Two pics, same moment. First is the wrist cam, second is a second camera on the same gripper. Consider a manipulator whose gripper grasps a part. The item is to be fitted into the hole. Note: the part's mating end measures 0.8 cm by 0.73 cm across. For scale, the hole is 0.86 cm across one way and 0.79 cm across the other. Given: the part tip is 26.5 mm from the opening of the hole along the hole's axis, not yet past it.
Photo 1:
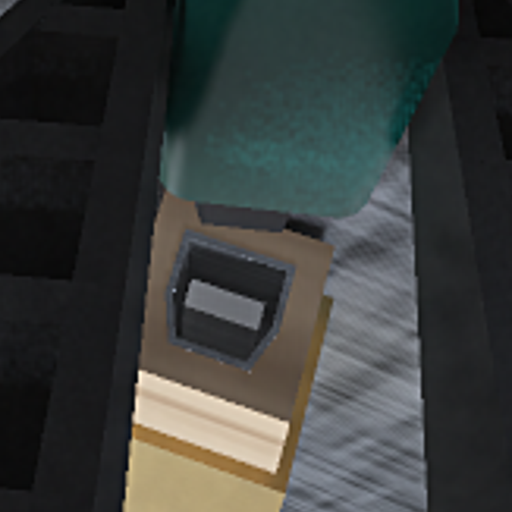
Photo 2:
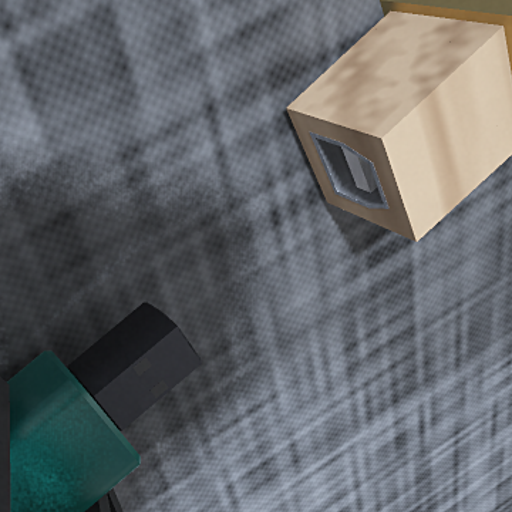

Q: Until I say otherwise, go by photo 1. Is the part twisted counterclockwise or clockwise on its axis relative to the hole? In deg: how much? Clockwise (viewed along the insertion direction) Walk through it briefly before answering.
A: Across its tip, its midline runs from [187, 170] to [300, 183]
Matched to the hole, that would run from [190, 157] to [298, 196]
So it's rolled about 13° counterclockwise
Final answer: 13 deg counterclockwise
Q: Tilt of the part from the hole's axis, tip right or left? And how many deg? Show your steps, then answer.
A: Tip at [243, 176]
20 mm back along its center line: [284, 57]
If it were straight, that would be at [262, 48]
The difference has a component of 22.8 px right
At about 16.53 px/mm, that's 22.8 / 16.53 = 1.4 mm
Its tail end leans asin(1.4 / 20) = 4° that way, so its tip points left
Final answer: 4 deg left
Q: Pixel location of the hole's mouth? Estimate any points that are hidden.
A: [224, 301]
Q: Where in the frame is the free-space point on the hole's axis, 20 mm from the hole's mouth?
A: [237, 211]
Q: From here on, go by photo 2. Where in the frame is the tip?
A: [176, 334]
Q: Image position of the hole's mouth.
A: [350, 174]
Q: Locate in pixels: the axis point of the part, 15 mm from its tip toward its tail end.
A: [74, 419]
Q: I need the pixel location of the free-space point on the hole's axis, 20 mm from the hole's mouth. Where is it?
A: [219, 296]
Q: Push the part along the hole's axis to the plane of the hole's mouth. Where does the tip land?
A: [350, 173]
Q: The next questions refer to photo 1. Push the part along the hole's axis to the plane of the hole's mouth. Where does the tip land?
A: [225, 301]
